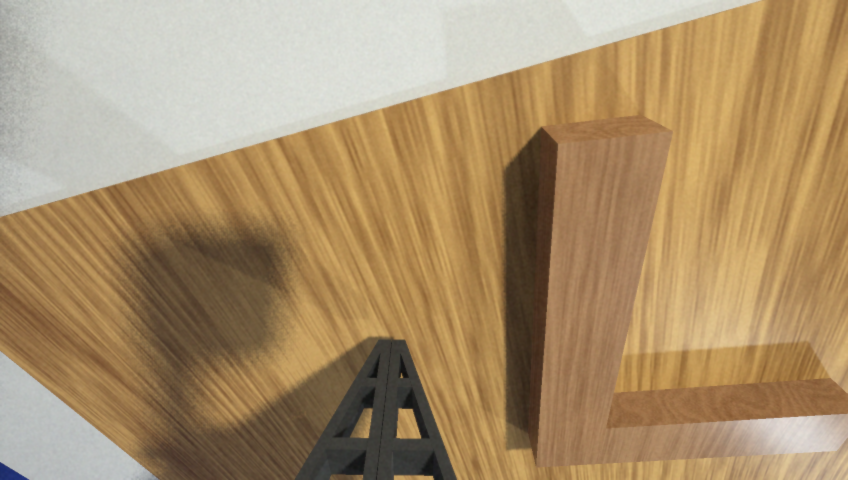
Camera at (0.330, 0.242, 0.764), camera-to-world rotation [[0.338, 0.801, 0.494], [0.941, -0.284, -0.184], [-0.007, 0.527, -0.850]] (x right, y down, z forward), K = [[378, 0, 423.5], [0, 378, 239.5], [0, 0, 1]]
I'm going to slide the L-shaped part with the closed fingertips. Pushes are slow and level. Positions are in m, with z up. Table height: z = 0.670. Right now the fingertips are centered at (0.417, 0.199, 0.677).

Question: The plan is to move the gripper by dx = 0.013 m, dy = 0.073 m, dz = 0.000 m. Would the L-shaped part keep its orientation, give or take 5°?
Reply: No

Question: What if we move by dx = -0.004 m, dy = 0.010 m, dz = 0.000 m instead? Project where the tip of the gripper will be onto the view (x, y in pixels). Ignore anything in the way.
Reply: (416, 333)

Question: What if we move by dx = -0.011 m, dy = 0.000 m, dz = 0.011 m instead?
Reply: (374, 351)
